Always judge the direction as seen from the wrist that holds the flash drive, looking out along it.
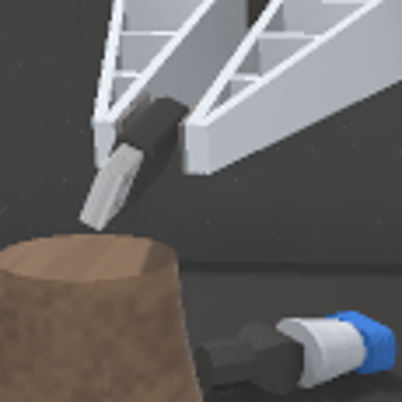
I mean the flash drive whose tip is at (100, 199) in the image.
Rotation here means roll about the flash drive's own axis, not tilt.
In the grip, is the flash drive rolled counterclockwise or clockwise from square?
Counterclockwise
